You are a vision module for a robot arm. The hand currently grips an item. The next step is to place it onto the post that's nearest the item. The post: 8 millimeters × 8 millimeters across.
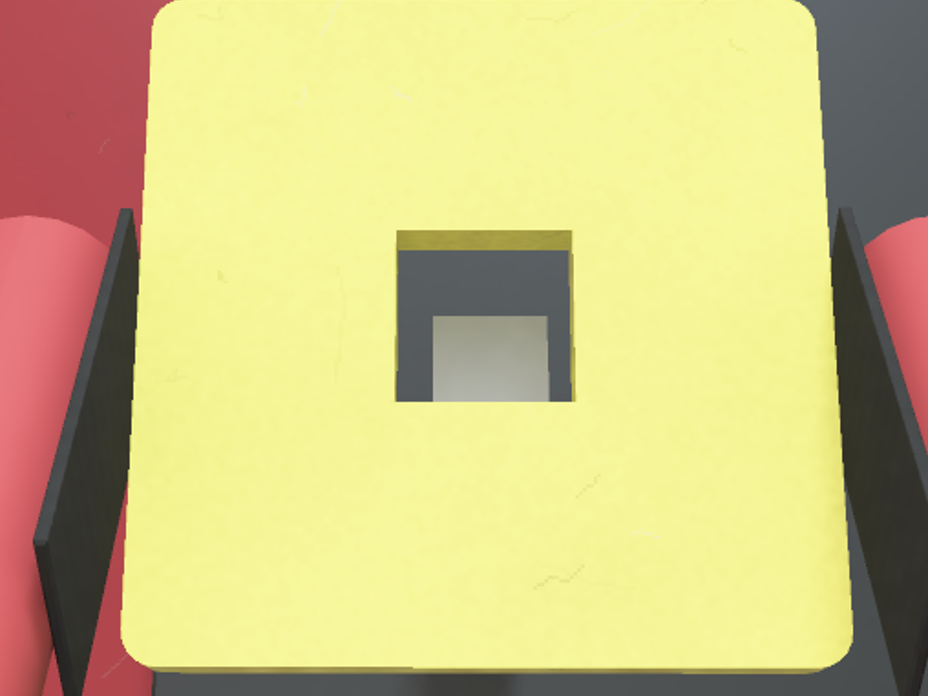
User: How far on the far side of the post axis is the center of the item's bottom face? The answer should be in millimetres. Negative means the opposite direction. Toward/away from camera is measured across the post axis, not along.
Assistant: -0.4

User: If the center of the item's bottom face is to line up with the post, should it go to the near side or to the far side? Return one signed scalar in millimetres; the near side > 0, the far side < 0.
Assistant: -0.4

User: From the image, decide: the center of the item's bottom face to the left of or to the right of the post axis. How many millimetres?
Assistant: Left, 0.6 mm

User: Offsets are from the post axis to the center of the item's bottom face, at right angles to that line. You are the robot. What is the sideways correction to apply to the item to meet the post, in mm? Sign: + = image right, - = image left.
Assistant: +0.6 mm

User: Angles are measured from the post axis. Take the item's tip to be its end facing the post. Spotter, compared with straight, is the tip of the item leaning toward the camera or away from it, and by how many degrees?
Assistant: Away from the camera, 6°

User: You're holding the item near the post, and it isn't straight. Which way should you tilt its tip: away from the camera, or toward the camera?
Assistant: toward

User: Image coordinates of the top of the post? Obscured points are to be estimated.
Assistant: [490, 369]

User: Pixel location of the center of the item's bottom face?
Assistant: [483, 332]

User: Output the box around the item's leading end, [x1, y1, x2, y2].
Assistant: [130, 24, 841, 674]

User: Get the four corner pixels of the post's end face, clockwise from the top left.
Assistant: [432, 316], [546, 315], [550, 423], [432, 424]

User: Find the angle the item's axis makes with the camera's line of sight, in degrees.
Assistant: 16°

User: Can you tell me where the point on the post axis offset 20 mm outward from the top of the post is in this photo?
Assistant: [499, 247]

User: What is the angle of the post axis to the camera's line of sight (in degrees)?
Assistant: 21°

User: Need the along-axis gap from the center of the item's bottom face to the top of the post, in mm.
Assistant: 7.6 mm

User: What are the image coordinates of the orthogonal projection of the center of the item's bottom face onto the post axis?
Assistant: [493, 327]

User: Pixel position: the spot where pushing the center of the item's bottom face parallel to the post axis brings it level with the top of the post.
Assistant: [481, 373]

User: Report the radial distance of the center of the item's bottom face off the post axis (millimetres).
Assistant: 0.7 mm
